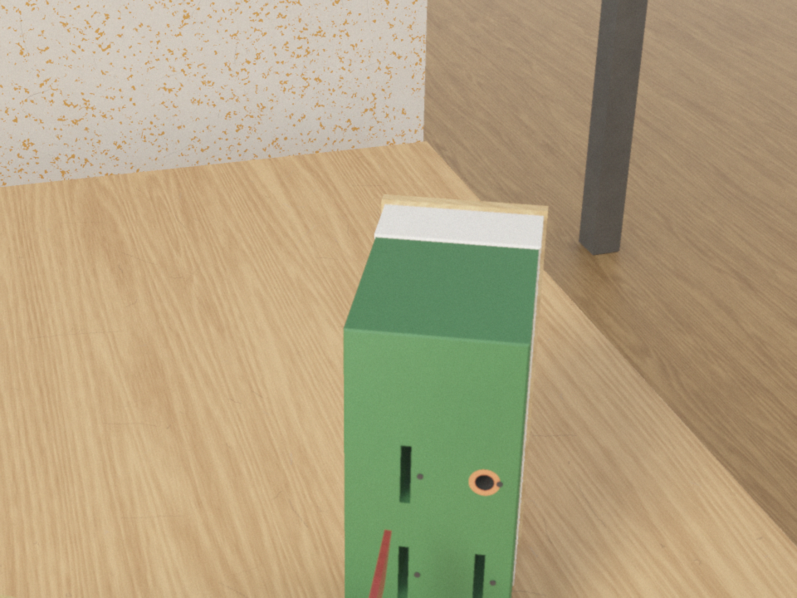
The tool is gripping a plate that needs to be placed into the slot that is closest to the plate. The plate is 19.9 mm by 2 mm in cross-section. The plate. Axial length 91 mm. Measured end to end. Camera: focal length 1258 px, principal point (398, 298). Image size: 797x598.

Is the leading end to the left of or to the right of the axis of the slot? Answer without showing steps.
Left
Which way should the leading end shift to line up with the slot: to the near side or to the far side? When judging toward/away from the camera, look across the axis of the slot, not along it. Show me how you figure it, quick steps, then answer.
Leading end at (384, 557), slot at (405, 474)
Gap along the axis ≈ 30.2 mm
Pushed straight in, it lands at (399, 491)
Its miss has a component of 17.6 px to the far side
Scale that way ≈ 2.67 px/mm
Offset = 17.6 / 2.67 = 6.6 mm
Answer: Near side
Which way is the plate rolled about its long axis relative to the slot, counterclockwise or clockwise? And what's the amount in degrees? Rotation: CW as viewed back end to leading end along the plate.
5° clockwise
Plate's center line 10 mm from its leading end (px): (379, 581)
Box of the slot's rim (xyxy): [399, 445, 411, 503]
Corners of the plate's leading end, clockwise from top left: (384, 529), (391, 530), (384, 585), (377, 583)
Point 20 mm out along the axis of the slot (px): (396, 516)
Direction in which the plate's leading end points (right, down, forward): [0.14, -0.47, 0.87]
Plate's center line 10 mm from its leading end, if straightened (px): (379, 581)
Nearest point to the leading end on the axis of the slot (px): (391, 540)
